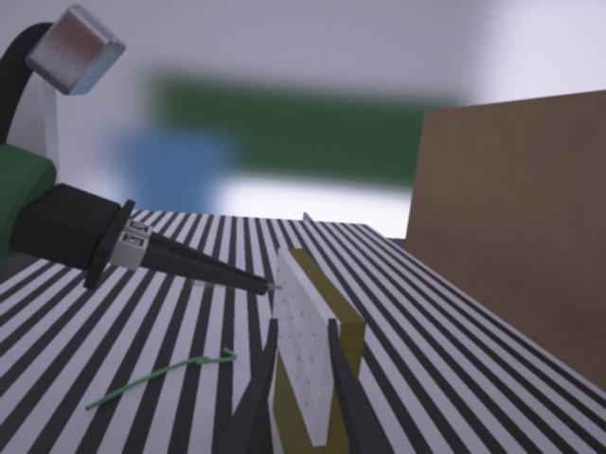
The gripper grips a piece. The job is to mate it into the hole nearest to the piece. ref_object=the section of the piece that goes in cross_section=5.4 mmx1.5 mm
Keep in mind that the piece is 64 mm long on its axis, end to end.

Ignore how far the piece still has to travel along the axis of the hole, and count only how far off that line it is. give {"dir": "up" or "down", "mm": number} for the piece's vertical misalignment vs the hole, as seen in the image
{"dir": "down", "mm": 3.5}
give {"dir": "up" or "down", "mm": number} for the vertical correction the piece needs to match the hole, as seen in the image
{"dir": "up", "mm": 3.5}
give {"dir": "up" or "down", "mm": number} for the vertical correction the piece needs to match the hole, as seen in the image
{"dir": "up", "mm": 3.5}
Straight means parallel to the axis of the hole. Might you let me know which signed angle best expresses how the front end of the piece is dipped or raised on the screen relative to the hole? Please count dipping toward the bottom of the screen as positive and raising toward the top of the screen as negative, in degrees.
+4°
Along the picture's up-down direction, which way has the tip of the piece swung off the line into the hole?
Downward
